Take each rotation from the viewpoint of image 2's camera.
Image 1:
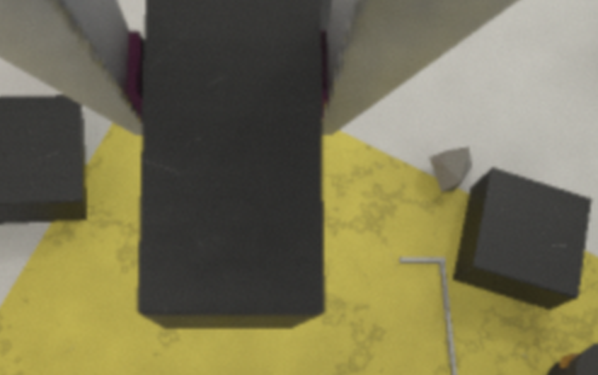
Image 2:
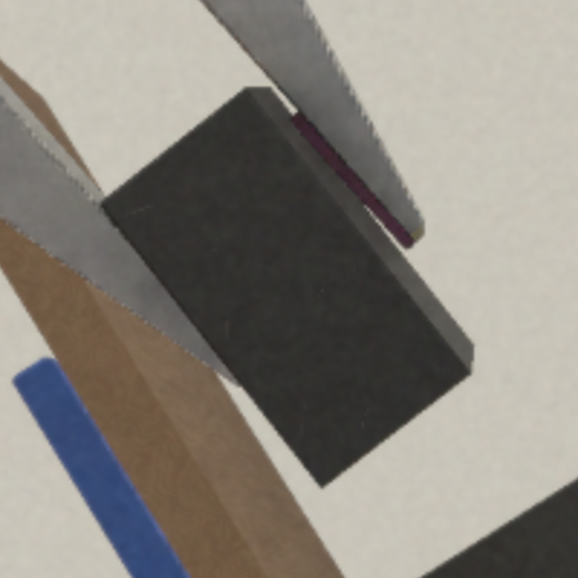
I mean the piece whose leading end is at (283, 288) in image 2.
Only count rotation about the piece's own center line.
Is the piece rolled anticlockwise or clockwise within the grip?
Clockwise
